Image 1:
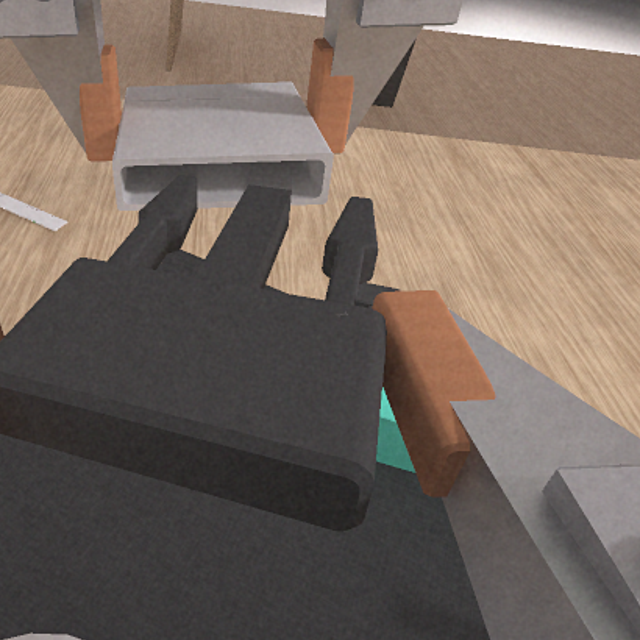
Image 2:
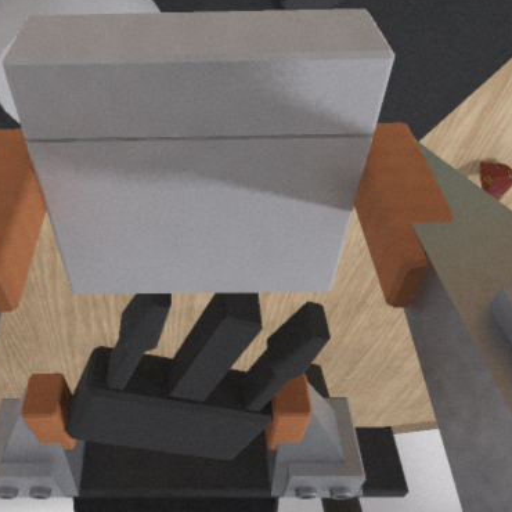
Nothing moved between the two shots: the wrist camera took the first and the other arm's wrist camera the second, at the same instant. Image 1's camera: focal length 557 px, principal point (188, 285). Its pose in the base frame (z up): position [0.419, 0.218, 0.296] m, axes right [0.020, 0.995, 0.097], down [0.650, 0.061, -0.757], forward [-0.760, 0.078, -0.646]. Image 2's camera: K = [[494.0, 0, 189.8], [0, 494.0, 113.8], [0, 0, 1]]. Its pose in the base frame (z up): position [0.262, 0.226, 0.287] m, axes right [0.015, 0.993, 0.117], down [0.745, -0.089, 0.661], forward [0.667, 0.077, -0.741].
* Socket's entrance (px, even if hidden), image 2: (200, 263)
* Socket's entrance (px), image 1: (222, 182)

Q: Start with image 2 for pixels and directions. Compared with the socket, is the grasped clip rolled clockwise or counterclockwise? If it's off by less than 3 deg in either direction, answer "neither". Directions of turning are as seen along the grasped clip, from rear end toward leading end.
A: neither

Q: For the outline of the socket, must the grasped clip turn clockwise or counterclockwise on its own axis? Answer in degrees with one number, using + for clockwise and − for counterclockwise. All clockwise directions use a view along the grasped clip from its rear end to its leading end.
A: 0
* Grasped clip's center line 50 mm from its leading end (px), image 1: (157, 434)
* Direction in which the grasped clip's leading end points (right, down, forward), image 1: [0.33, -0.56, 0.76]

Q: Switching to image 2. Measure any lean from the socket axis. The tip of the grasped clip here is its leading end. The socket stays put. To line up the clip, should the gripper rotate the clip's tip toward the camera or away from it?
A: Rotate the tip 3° toward the camera.
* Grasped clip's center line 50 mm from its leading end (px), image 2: (156, 423)
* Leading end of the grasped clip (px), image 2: (242, 304)

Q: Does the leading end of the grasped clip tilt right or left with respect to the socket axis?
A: Right
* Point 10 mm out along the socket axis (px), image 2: (201, 298)
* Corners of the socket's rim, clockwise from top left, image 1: (119, 166), (326, 159), (320, 198), (123, 204)
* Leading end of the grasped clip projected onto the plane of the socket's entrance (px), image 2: (245, 268)
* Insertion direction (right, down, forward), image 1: [-0.03, -0.60, 0.80]

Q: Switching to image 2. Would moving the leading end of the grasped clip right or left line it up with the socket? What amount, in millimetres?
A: Left, 7.0 mm

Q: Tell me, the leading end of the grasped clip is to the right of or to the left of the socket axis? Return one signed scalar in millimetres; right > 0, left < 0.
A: 7.0
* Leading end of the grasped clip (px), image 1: (269, 204)
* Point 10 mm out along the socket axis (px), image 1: (227, 209)
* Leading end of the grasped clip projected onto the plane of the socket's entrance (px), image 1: (261, 176)

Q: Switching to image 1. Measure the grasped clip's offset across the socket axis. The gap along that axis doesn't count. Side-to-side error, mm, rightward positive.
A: 6.9 mm
